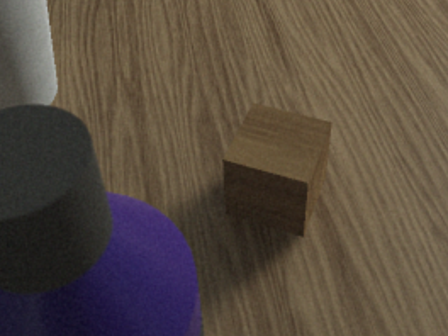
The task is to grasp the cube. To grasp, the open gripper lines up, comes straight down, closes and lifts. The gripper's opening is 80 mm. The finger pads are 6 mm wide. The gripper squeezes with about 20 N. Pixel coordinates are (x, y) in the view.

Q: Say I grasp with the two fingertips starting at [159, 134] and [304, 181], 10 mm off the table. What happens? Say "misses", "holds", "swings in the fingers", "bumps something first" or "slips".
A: bumps something first
